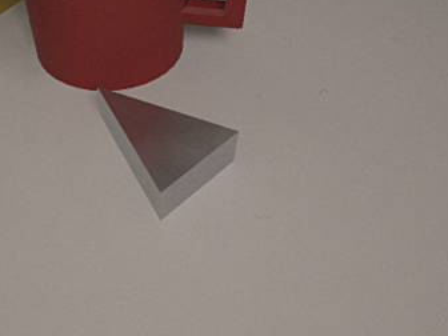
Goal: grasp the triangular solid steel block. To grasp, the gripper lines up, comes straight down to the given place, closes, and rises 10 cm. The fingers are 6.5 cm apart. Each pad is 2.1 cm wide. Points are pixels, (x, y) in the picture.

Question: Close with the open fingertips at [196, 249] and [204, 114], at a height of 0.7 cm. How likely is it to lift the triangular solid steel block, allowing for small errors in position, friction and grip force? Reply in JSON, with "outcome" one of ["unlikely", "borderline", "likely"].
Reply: {"outcome": "borderline"}
